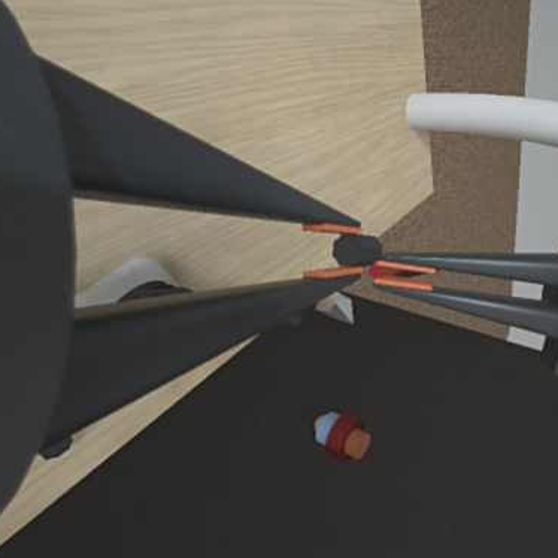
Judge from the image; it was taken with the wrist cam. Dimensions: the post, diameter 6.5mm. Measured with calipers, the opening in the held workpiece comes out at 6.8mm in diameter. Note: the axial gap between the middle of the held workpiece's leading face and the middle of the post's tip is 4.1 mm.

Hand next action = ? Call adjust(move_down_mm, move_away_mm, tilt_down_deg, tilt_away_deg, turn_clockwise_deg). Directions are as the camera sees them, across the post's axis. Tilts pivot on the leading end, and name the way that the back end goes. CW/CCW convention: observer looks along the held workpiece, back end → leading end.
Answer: adjust(10.6, -0.1, 0, -1, 0)
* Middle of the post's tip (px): (374, 271)
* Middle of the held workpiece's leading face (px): (368, 250)
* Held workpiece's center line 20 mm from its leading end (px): (347, 250)
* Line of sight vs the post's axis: 26 degrees
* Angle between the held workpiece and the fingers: 3 degrees
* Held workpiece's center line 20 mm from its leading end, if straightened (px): (348, 250)
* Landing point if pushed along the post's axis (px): (372, 250)
